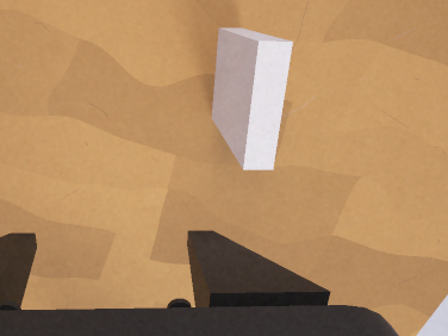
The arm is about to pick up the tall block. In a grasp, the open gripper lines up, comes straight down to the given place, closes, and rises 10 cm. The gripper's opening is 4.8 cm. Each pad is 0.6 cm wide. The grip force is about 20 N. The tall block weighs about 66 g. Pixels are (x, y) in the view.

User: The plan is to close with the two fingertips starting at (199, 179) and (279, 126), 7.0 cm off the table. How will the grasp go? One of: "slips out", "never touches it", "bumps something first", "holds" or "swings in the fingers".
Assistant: slips out
